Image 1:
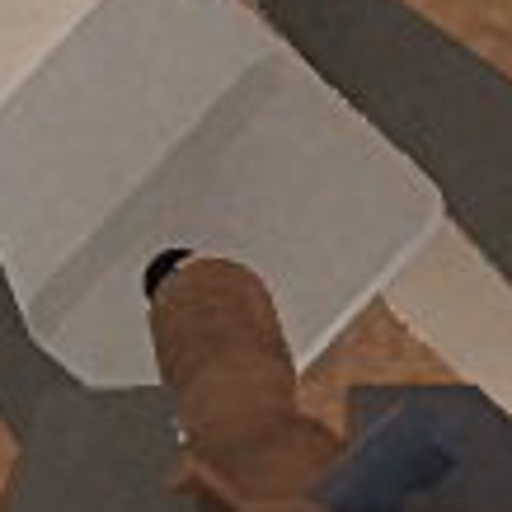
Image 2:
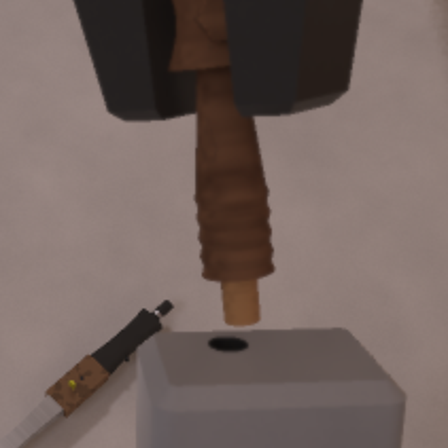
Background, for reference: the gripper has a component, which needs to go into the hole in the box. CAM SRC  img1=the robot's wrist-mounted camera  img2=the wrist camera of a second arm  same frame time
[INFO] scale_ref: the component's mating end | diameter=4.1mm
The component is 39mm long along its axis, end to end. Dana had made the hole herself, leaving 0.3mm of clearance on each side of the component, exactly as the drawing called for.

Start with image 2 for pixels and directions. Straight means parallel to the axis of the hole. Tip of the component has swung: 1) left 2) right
2

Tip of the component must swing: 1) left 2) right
1

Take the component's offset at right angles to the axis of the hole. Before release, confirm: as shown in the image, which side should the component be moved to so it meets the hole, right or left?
Left

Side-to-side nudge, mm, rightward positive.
-1.5 mm

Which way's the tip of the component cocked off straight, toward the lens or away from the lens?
Toward
